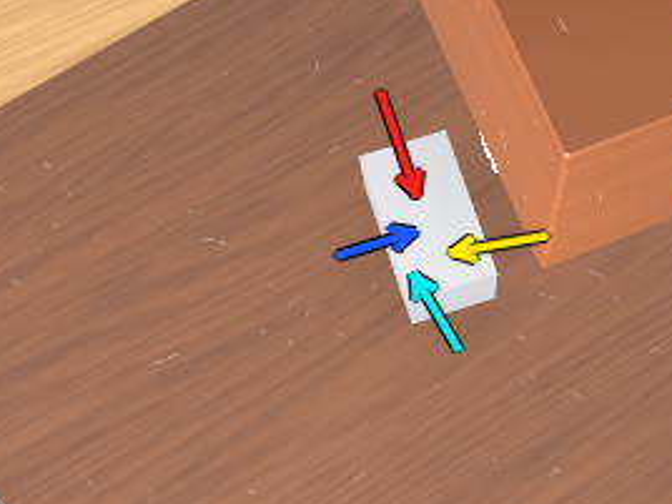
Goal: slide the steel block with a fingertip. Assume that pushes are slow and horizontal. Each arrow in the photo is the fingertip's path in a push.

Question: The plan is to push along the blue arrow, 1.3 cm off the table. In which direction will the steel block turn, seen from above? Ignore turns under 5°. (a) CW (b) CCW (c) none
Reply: c
